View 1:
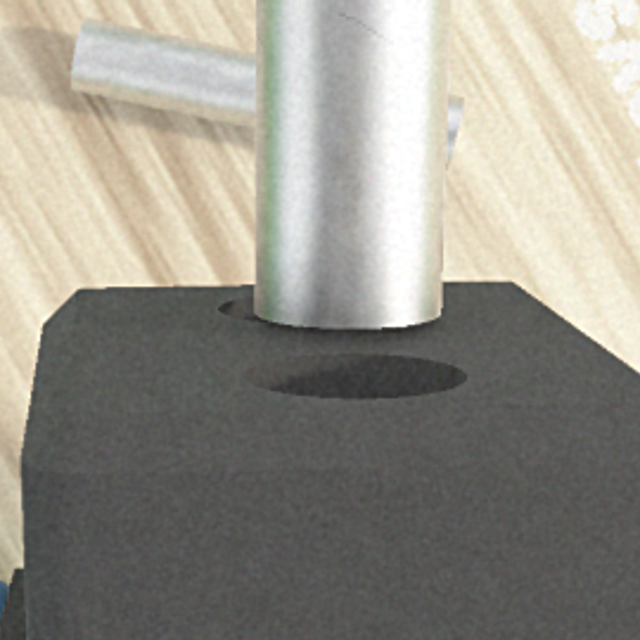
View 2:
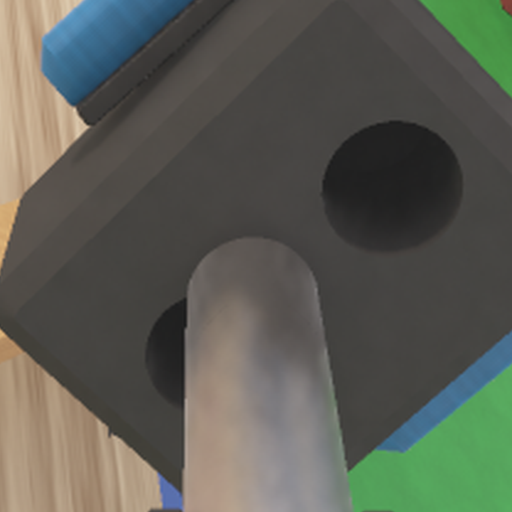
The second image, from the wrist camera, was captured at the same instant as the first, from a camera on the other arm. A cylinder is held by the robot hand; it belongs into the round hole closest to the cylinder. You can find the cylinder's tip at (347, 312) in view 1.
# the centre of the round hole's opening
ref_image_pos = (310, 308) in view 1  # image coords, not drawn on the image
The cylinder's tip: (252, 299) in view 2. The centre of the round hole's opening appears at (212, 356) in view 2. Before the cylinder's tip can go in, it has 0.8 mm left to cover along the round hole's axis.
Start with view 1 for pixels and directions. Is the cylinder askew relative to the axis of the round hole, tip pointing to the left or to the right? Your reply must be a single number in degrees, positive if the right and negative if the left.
0

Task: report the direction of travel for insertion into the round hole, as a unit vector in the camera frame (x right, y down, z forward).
[0.01, 0.96, 0.30]

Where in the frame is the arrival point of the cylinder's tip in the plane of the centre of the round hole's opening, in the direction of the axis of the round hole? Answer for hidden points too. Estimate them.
(347, 324)

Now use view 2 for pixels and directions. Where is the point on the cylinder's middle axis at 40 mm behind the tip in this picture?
(266, 496)

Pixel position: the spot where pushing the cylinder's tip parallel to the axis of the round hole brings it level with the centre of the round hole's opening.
(252, 296)

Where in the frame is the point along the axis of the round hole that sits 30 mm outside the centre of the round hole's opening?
(215, 501)

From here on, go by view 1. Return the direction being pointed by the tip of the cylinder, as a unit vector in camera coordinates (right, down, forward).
[0.01, 0.96, 0.30]

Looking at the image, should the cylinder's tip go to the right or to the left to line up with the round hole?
left

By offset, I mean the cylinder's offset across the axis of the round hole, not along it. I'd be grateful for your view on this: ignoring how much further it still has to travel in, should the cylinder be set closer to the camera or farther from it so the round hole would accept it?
farther

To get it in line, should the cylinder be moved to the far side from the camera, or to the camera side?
To the far side from the camera, 6 mm.

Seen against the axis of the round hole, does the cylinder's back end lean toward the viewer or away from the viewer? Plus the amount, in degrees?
0 deg
